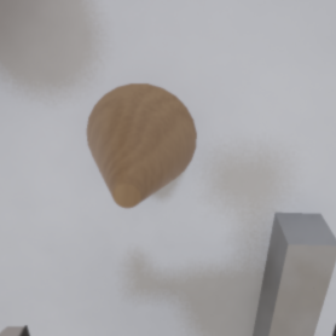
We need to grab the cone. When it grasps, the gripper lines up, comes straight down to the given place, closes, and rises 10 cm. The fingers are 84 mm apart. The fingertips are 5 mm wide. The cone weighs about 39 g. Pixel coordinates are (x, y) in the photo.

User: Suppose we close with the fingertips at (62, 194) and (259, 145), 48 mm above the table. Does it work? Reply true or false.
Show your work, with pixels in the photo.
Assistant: Way in: clear.
The fingers overlap it by 14 mm from their tips.
Width at the pads: 20 mm
Once gripped, the pads press on it about 20° from head-on.
Weight: about 39 g
Center of mass: (138, 152), 1 mm horizontally from the middle of where it's gripped
The pads can hold that.
Answer: true
